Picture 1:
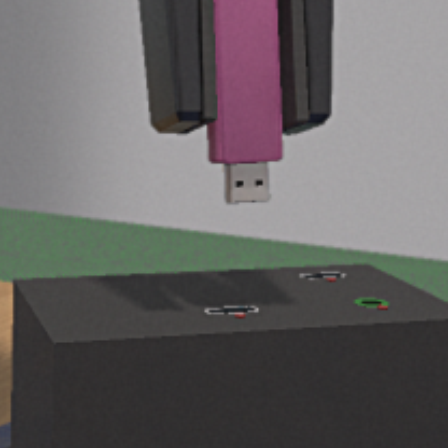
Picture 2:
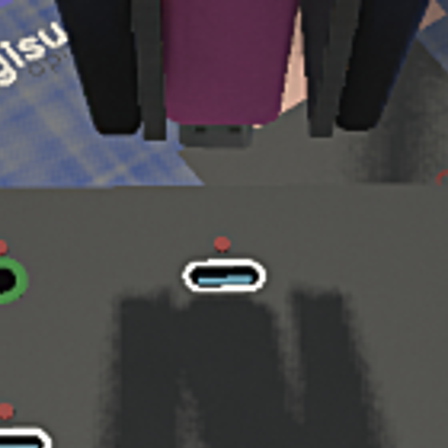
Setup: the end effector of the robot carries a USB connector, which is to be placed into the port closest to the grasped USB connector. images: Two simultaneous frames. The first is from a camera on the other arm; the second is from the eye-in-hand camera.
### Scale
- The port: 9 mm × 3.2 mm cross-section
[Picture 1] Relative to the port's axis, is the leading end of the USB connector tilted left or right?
right

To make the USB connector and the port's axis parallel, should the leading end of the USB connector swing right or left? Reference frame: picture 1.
left

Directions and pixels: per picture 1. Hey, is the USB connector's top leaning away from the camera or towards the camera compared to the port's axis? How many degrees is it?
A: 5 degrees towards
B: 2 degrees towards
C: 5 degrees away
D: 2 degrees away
C

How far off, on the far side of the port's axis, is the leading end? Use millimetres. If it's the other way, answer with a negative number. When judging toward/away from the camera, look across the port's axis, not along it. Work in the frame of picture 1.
-2.2

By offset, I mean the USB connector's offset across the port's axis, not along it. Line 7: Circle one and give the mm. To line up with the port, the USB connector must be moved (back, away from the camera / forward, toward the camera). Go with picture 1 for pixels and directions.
Back, away from the camera, 2.2 mm

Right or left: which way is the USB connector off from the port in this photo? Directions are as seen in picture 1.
It's off to the right.

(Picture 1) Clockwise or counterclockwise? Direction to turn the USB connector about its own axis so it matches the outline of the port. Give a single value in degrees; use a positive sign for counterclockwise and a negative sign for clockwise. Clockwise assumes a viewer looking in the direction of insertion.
0

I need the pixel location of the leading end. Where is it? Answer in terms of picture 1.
(247, 201)

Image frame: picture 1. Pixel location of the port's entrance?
(231, 310)

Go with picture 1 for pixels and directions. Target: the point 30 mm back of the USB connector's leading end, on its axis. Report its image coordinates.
(240, 31)

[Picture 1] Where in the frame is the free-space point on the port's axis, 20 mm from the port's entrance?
(235, 199)

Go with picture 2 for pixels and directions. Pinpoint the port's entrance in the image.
(224, 276)

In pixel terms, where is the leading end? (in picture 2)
(215, 139)

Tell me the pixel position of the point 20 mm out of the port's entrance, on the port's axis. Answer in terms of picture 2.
(228, 161)

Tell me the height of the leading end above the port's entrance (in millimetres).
20.0 mm

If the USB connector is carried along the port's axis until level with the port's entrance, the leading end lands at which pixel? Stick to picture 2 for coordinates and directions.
(212, 256)

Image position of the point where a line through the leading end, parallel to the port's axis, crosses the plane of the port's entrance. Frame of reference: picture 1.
(244, 314)

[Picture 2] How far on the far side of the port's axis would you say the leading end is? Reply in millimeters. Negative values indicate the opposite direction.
2.7

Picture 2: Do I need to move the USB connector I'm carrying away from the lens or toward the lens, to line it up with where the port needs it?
I need to move it toward the lens.
